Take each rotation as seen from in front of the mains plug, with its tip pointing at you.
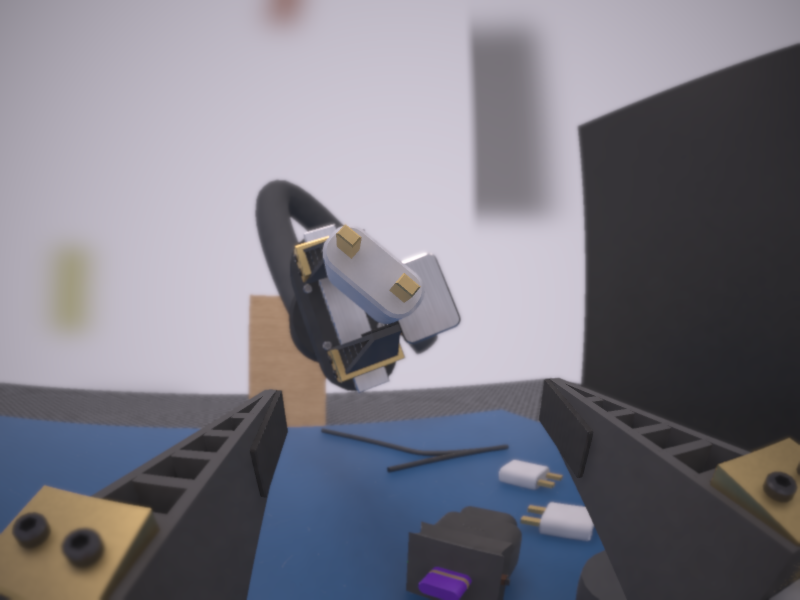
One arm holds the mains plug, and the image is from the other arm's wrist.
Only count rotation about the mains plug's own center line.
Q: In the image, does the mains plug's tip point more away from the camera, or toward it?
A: toward
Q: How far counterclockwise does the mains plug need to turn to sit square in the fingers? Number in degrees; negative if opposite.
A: -31
